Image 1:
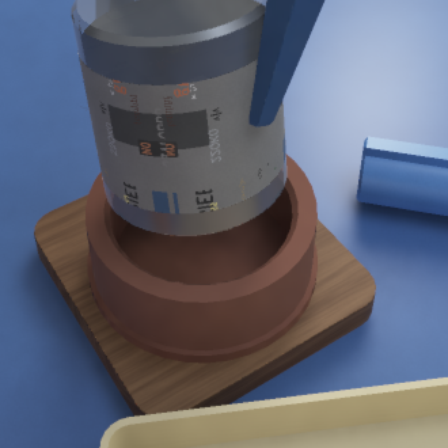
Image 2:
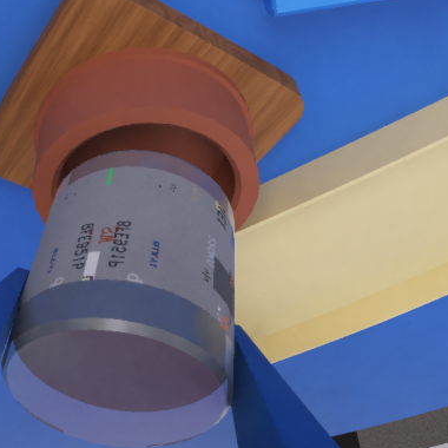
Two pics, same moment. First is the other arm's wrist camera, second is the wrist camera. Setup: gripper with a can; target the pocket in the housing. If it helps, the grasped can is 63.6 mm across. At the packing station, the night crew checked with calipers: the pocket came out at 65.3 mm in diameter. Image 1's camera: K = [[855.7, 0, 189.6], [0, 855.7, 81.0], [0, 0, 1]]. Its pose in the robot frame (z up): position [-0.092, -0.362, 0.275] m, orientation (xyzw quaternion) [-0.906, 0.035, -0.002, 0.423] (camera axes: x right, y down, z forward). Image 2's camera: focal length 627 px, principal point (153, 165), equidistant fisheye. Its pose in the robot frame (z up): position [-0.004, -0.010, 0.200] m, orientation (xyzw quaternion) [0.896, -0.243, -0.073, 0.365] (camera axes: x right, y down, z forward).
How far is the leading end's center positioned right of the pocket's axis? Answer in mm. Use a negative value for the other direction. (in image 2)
-2
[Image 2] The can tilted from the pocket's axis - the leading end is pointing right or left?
right
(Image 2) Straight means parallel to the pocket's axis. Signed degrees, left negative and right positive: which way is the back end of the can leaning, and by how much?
-8°
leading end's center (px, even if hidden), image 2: (143, 220)
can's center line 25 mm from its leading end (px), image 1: (188, 119)
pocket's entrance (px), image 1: (200, 205)
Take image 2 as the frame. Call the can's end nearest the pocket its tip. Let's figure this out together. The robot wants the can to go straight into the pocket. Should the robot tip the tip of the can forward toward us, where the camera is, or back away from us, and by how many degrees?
Forward toward us, 7 degrees.
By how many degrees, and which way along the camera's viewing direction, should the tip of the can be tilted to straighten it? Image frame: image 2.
7° toward the camera
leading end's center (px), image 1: (196, 179)
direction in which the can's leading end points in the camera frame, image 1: [0.10, 0.86, 0.50]
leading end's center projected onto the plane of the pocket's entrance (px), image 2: (141, 195)
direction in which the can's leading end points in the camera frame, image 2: [0.10, -0.60, 0.80]
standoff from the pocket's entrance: 12 mm
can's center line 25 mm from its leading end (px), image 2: (134, 272)
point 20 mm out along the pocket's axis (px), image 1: (199, 166)
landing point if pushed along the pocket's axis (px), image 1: (196, 203)
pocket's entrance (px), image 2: (146, 196)
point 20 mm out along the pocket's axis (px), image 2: (149, 238)
